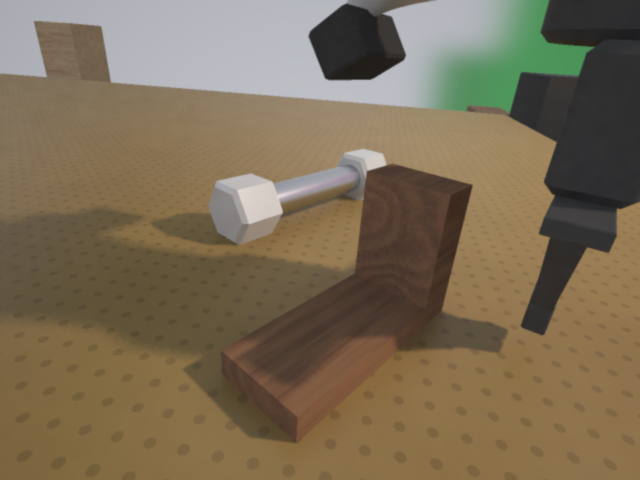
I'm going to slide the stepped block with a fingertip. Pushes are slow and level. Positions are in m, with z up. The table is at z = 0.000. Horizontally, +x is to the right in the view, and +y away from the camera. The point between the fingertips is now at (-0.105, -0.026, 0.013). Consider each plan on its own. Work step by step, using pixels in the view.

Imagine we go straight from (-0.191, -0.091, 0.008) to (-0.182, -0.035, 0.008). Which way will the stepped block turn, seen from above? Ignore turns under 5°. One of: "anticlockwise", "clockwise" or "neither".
Center of mass: (377, 280)
Path: (370, 448) to (375, 334)
Looking along the push, its line passes 0.001 m right of the center of mass.
The fingertip meets that side 56° from head-on, so it slides along it, and the force ends up left of the center of mass.
That turns it clockwise.
Answer: clockwise

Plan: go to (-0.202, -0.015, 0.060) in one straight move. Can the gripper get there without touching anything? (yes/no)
Path of the gripper's tip: (535, 320) to (339, 208)
Height above the table: 0.013 m to 0.060 m
After 0.048 m, a finger hits the stepped block at (472, 184).
Answer: no

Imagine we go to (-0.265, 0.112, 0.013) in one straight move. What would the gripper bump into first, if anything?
Path of the gripper's tip: (535, 320) to (247, 199)
Height above the table: 0.013 m to 0.013 m
After 0.037 m, a finger hits the stepped block at (471, 184).
Answer: The stepped block

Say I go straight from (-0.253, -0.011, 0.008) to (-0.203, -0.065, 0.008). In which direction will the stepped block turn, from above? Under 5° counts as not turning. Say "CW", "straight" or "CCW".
Center of mass: (377, 280)
Path: (229, 296) to (330, 383)
Looking along the push, its line passes 0.051 m right of the center of mass.
Pushing on the right turns it counterclockwise.
Answer: CCW

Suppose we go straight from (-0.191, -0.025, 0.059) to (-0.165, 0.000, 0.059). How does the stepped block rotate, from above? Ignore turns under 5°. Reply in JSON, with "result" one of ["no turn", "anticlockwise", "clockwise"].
Center of mass: (377, 280)
Path: (365, 222) to (414, 203)
The line of the push goes through the center of mass.
That leaves almost no lever to turn it.
Answer: {"result": "no turn"}

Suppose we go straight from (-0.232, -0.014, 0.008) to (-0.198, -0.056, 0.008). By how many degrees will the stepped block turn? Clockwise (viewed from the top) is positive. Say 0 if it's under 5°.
Center of mass: (377, 280)
Path: (270, 300) to (342, 365)
Looking along the push, its line passes 0.040 m right of the center of mass.
Pushing on the right turns it counterclockwise.
Answer: -39

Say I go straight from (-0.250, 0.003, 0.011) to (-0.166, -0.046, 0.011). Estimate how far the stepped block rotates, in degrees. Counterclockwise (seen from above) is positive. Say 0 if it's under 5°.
Center of mass: (377, 280)
Path: (240, 277) to (415, 347)
Looking along the push, its line passes 0.020 m right of the center of mass.
Pushing on the right turns it counterclockwise.
Answer: 59

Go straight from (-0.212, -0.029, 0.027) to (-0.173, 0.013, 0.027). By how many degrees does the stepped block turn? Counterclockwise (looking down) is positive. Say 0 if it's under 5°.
Center of mass: (377, 280)
Path: (311, 289) to (383, 249)
Looking along the push, its line passes 0.014 m left of the center of mass.
Pushing on the left turns it clockwise.
Answer: -22
